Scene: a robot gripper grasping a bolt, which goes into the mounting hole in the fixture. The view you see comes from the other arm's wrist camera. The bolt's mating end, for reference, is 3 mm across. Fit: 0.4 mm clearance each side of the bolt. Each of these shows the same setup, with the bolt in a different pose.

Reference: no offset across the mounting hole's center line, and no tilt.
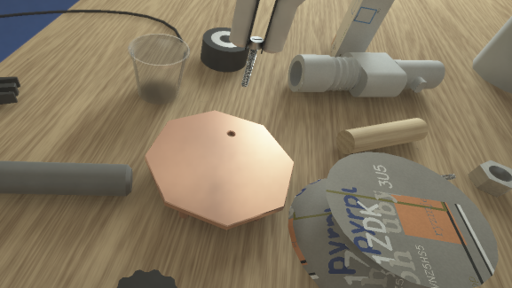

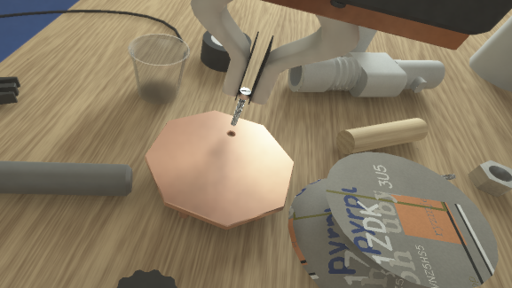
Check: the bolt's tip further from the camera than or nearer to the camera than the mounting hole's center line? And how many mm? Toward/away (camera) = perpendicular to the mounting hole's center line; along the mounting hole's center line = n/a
Further, 2.7 mm
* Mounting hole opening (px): x=231, y=133
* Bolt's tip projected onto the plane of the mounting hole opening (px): x=231, y=130

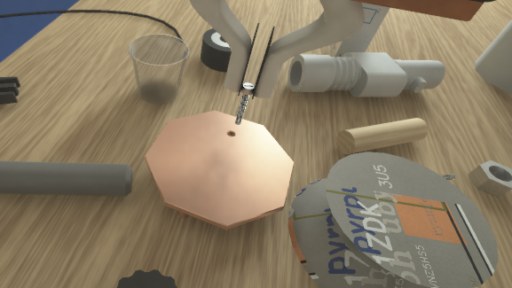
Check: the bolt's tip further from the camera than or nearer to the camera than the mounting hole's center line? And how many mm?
Nearer, 0.8 mm
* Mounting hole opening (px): x=231, y=133
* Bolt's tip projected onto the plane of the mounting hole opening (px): x=234, y=135

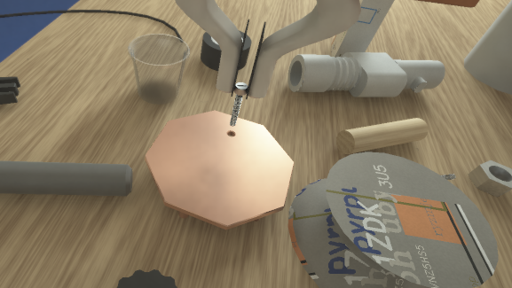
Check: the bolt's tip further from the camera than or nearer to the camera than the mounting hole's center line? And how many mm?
Nearer, 6.9 mm
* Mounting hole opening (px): x=231, y=133
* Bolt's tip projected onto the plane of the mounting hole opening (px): x=227, y=142

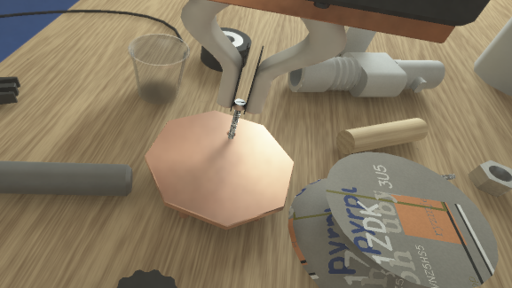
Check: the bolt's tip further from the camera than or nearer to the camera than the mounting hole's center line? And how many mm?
Nearer, 3.3 mm
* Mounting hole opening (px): x=231, y=133
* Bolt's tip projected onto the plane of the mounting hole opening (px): x=230, y=137

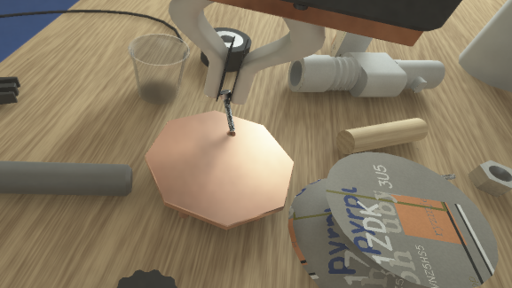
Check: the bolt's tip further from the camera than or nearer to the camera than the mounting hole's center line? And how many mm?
Further, 1.3 mm
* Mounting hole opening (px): x=231, y=133
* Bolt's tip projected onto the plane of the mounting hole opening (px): x=231, y=132

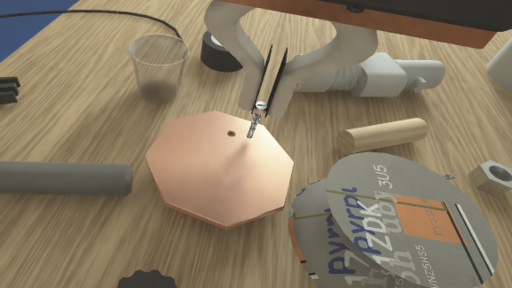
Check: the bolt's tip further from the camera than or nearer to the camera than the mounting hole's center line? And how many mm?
Nearer, 0.5 mm
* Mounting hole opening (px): x=231, y=133
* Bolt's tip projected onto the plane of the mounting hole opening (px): x=248, y=139

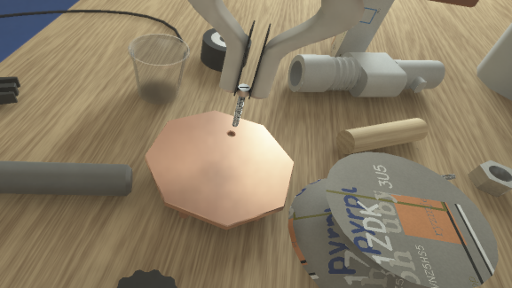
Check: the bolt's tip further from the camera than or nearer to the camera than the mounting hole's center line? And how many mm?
Nearer, 6.0 mm
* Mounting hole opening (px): x=231, y=133
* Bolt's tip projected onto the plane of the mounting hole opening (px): x=230, y=141
